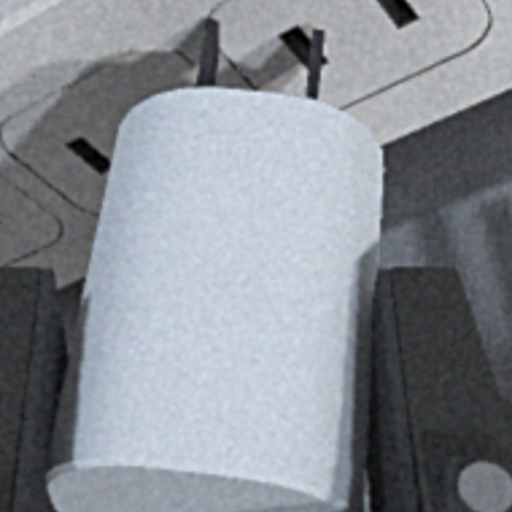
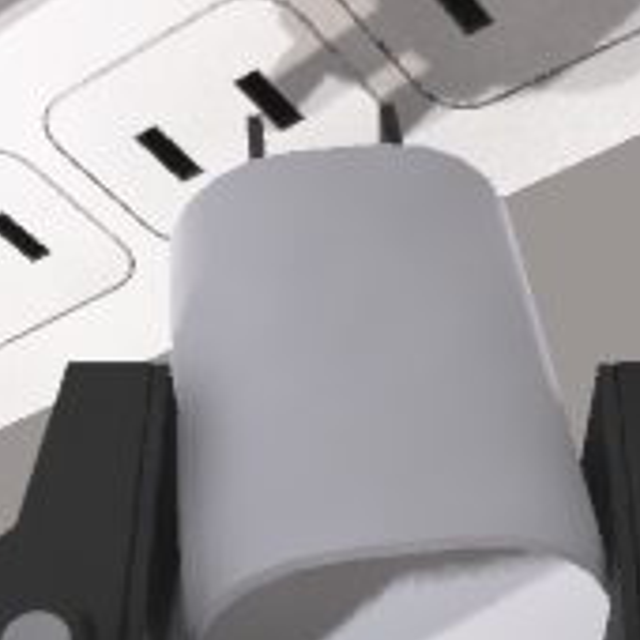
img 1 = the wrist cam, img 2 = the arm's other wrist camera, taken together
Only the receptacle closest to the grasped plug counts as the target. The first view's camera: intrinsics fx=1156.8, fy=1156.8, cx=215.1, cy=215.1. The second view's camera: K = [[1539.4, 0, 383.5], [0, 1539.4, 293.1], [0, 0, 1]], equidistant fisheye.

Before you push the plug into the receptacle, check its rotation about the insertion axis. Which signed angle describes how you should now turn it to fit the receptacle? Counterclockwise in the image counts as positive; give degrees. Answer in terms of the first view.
+35°

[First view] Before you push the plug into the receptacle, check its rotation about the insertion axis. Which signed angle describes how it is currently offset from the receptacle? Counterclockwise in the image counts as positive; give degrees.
-35°

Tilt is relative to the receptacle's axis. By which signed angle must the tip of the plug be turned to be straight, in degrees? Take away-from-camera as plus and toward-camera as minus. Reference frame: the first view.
+5°

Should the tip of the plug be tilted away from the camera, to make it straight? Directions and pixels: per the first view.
Yes

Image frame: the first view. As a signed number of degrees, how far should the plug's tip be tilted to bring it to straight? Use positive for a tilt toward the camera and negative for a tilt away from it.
-5°

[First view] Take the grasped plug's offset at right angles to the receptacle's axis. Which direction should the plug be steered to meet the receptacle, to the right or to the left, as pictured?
It should be steered to the right.

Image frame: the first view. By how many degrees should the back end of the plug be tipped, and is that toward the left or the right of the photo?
9°, toward the right.

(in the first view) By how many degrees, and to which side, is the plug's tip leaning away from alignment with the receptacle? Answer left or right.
9 degrees, right

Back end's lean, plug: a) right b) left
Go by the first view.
b
